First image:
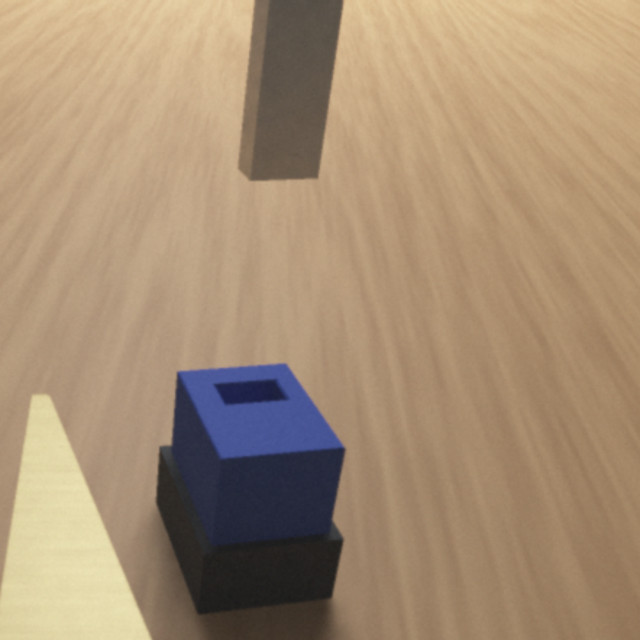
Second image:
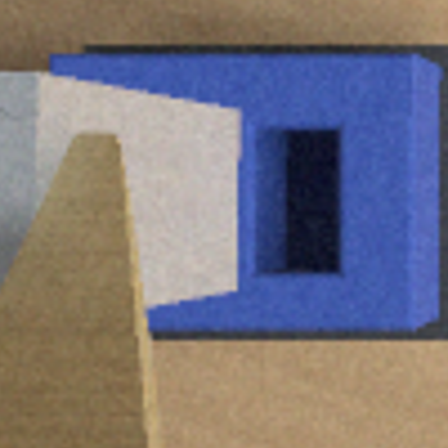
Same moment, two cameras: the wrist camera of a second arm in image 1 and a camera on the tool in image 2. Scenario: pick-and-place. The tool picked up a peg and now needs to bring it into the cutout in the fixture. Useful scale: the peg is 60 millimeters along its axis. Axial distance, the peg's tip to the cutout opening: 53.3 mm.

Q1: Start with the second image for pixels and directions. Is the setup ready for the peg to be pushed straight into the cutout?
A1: Yes. It's lined up and straight, so push it straight in.
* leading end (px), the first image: (277, 173)
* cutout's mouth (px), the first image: (251, 391)
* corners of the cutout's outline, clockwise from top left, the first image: (215, 384), (275, 380), (287, 398), (225, 403)
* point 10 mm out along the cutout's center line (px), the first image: (255, 355)
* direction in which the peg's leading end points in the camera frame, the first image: [-0.03, 0.85, 0.53]
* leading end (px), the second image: (187, 200)
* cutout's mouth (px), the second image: (295, 200)
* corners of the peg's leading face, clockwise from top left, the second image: (137, 110), (238, 110), (237, 290), (136, 290)
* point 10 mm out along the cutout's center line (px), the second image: (278, 200)
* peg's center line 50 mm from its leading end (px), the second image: (15, 200)
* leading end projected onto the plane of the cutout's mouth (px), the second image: (297, 199)
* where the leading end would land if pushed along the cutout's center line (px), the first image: (250, 391)
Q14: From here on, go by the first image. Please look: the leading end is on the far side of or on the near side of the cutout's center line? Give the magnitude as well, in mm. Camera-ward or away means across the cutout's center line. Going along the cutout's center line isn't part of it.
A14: far side, 0.2 mm
